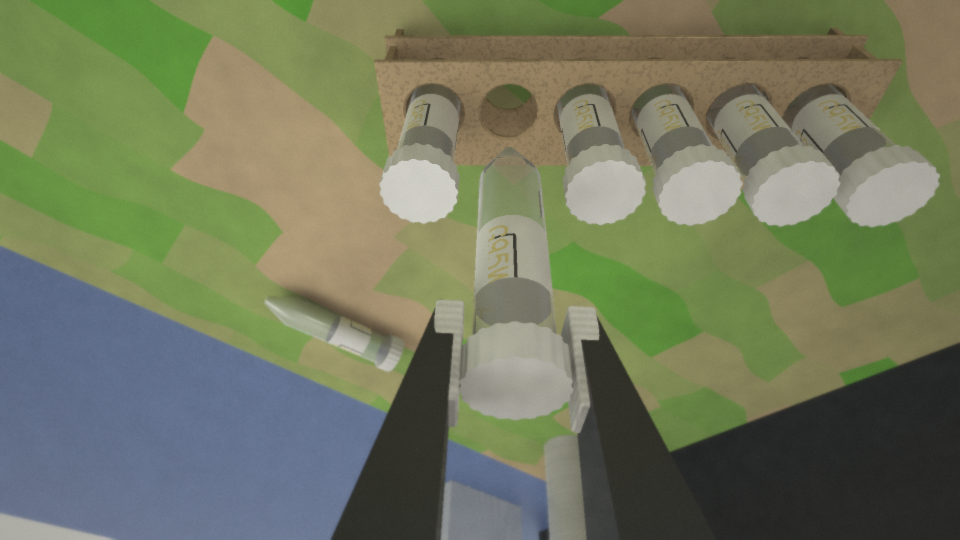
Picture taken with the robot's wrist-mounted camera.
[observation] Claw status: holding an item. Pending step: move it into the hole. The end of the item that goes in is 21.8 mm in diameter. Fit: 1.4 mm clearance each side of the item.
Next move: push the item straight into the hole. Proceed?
Yes. It's lined up and straight, so slide it straight in.
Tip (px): (509, 153)
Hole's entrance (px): (509, 112)
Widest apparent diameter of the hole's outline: 57 px
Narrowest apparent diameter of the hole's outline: 53 px
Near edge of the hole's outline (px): (508, 85)
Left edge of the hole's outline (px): (480, 114)
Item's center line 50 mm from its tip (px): (511, 239)
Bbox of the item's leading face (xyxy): [502, 146, 516, 159]
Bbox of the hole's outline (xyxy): [480, 85, 537, 138]
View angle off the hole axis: 27.3 degrees
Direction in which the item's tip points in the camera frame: [0.03, -0.70, 0.71]
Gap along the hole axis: 31.4 mm
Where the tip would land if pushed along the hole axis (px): (508, 113)
